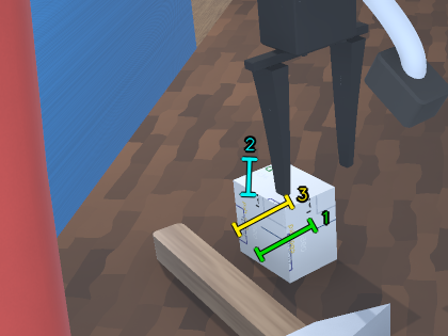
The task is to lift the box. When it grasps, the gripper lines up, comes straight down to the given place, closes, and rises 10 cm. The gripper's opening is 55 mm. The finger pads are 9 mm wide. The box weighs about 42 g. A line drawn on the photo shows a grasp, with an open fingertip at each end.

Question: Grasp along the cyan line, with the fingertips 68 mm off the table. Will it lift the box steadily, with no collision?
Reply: No.
